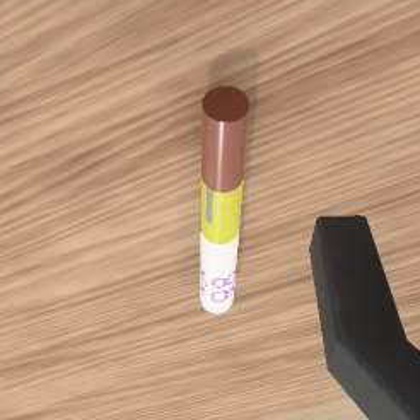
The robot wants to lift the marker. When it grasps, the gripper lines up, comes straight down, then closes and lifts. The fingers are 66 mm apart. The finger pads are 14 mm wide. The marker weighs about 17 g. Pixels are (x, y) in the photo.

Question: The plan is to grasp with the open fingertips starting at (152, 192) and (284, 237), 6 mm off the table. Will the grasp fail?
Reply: No
